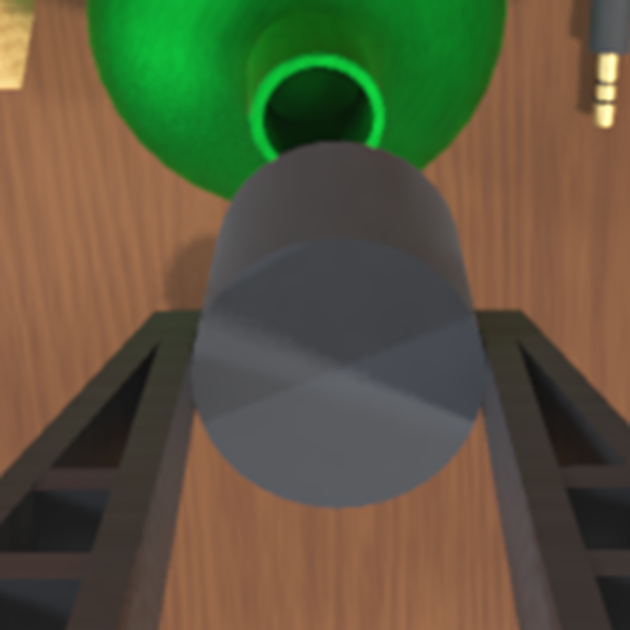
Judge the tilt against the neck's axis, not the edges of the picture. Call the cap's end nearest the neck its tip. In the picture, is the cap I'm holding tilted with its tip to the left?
No
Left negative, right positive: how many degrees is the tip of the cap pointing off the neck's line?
4°
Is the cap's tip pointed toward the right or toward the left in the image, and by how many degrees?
Toward the right, 4°
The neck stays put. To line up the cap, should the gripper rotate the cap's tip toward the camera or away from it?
Rotate the tip 4° toward the camera.
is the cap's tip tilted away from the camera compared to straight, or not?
yes
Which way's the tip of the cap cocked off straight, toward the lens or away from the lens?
Away
